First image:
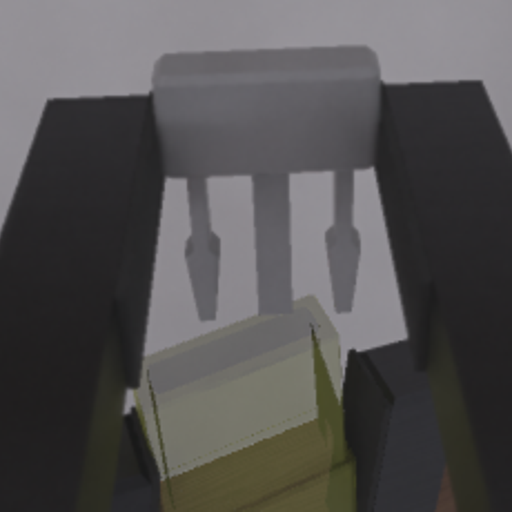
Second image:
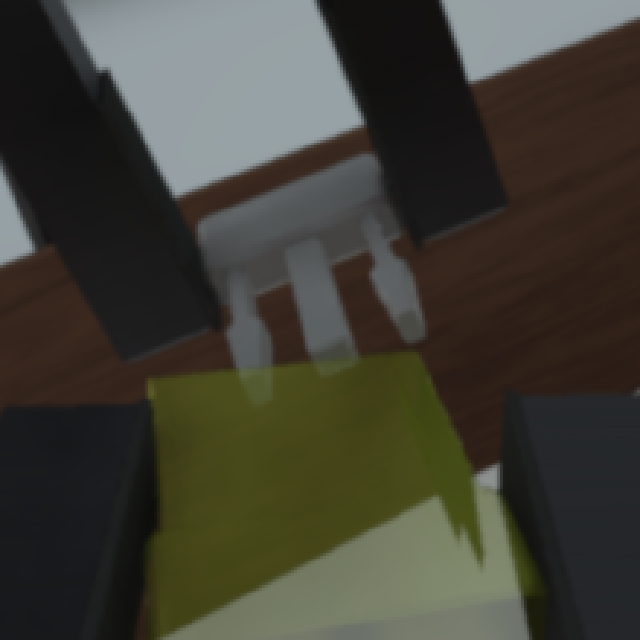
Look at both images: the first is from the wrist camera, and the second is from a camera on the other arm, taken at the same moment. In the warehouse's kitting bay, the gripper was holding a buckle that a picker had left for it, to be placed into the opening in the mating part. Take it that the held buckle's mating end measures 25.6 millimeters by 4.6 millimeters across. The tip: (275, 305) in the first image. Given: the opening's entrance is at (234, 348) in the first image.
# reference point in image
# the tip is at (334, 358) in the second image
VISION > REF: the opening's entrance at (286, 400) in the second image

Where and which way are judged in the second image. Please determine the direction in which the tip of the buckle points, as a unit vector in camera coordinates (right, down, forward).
[0.20, 0.46, -0.87]
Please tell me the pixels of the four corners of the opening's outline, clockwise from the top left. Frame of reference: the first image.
(144, 366), (306, 305), (322, 330), (154, 396)
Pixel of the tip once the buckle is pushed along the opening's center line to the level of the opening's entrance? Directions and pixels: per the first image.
(278, 336)
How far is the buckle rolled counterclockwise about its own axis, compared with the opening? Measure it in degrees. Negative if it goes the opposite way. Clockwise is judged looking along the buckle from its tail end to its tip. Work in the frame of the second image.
-21
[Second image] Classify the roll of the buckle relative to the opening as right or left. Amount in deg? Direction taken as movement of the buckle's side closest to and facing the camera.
21 degrees left
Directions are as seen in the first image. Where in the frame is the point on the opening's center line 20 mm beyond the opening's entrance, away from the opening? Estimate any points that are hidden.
(222, 247)
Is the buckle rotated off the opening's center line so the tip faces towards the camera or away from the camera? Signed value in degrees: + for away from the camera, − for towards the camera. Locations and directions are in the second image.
2
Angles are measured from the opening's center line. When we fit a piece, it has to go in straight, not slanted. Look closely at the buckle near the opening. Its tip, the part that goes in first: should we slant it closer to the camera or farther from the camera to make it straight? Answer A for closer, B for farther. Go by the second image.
A
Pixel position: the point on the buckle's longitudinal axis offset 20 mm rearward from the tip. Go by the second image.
(312, 278)
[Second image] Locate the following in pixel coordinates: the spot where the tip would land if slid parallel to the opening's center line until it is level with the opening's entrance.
(344, 386)
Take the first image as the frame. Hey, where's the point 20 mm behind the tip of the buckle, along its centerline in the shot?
(271, 202)
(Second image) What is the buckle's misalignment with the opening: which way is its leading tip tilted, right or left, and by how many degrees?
Left, 2 degrees
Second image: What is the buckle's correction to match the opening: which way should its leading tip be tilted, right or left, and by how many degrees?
Right, 2 degrees
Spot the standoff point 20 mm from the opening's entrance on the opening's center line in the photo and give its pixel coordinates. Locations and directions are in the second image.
(265, 317)
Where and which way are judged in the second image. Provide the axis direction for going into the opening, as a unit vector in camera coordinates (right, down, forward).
[0.23, 0.42, -0.88]
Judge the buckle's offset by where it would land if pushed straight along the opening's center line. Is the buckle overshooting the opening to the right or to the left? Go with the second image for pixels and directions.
right
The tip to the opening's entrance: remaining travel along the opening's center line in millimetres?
7 mm
